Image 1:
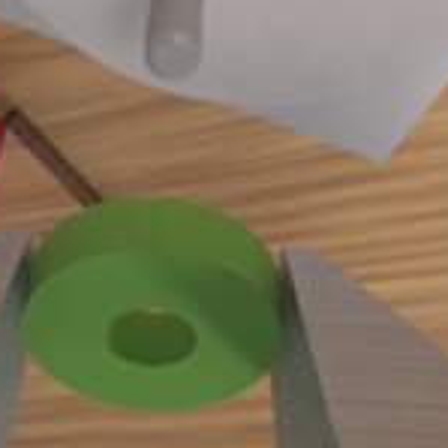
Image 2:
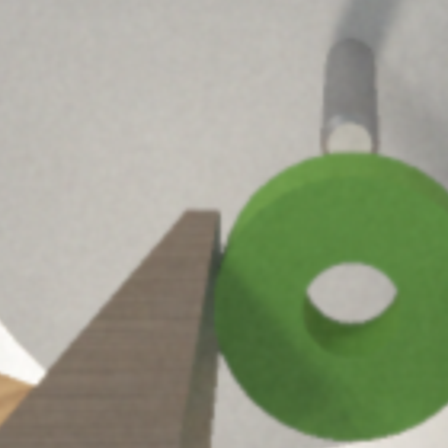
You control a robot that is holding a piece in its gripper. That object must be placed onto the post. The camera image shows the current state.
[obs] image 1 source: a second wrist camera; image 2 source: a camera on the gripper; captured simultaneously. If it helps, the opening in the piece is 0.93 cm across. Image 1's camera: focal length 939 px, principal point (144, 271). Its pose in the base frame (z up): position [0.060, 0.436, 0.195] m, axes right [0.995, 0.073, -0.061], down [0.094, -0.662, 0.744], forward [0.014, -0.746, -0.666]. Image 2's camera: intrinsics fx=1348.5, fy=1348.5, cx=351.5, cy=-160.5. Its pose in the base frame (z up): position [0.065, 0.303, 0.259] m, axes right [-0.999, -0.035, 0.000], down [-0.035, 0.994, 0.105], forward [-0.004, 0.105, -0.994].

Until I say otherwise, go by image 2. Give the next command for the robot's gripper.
It's lined up and straight, so push it straight on.

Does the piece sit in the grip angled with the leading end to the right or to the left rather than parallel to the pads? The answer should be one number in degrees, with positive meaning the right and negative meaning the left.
0
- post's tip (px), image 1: (172, 61)
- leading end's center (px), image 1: (154, 284)
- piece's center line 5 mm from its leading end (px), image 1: (152, 321)
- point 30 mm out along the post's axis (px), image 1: (161, 219)
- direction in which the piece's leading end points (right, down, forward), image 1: [0.06, -0.74, 0.67]
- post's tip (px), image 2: (349, 144)
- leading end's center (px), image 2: (352, 277)
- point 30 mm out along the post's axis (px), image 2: (349, 237)
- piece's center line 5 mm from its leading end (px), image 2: (352, 299)
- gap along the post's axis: 39.9 mm
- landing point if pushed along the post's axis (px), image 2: (352, 145)
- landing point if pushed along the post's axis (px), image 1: (170, 60)
